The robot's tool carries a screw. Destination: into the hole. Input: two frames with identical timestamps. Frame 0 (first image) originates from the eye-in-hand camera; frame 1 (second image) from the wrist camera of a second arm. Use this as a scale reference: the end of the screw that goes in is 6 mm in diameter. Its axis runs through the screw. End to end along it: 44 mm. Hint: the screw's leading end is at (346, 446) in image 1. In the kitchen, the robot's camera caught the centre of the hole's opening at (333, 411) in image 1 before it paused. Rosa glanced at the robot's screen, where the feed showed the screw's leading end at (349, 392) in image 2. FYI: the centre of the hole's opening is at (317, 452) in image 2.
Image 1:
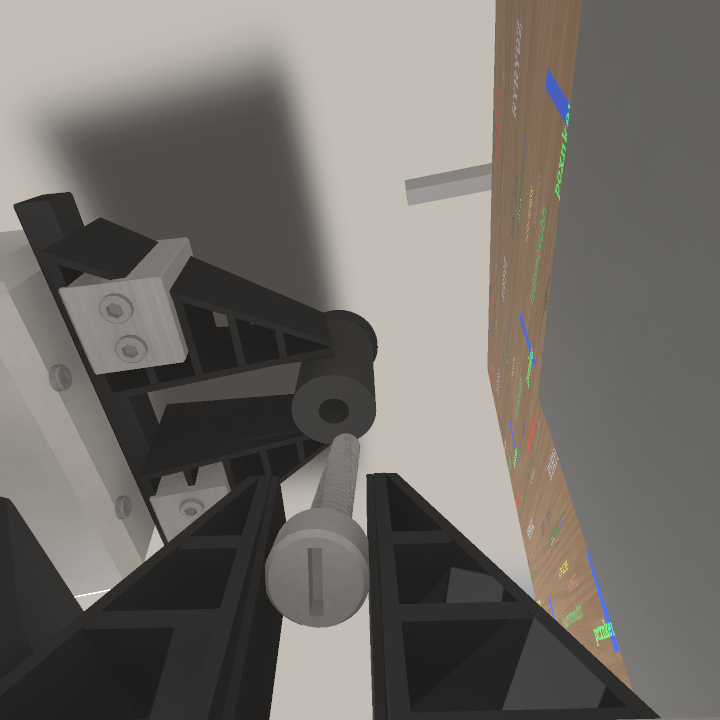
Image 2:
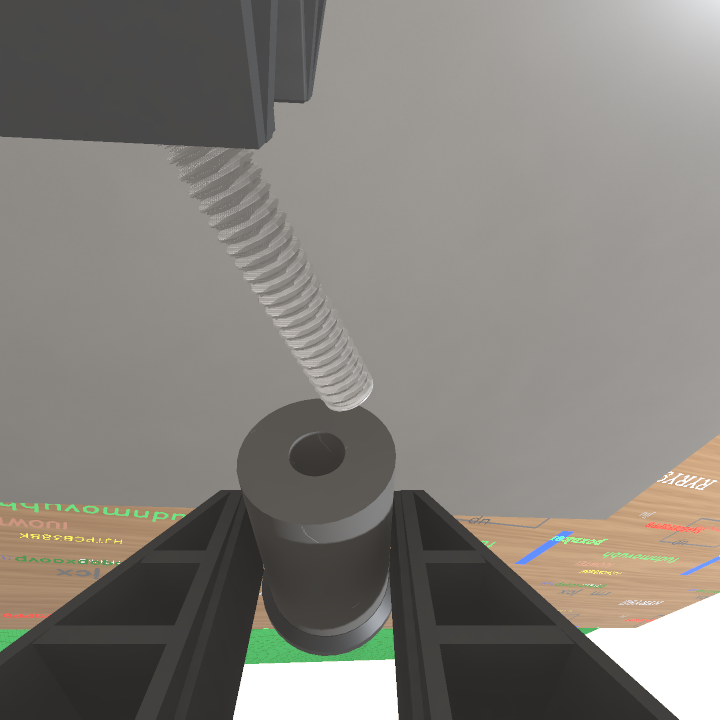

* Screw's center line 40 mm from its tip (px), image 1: (320, 560)
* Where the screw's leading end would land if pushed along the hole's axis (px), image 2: (350, 436)
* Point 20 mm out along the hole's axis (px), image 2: (300, 303)
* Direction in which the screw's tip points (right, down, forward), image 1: [0.04, -0.13, 0.99]
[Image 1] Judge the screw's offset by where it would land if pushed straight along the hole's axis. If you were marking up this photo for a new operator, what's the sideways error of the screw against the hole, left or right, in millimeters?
Right, 3.0 mm
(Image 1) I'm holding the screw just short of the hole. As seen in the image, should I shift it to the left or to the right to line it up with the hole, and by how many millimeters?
To the left, 3.0 mm
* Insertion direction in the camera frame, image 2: [0.01, 0.78, 0.62]
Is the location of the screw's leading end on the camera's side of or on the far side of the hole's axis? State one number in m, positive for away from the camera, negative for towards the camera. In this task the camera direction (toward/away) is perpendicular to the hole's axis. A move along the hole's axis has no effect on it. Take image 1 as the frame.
0.0035
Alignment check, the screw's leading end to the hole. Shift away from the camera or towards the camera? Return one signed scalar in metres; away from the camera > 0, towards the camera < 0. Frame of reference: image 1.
-0.0035
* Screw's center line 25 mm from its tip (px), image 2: (219, 171)
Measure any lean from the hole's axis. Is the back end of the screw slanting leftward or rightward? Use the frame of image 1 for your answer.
It slants leftward.
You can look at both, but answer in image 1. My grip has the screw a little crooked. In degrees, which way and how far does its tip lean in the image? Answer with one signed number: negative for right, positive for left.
-4°
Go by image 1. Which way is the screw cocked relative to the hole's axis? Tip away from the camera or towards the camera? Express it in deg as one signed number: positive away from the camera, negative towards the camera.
21
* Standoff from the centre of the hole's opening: 0.0072 m
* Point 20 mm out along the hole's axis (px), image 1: (328, 478)
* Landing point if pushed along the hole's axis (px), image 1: (346, 425)
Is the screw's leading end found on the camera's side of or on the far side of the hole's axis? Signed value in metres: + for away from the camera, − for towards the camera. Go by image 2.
0.0020
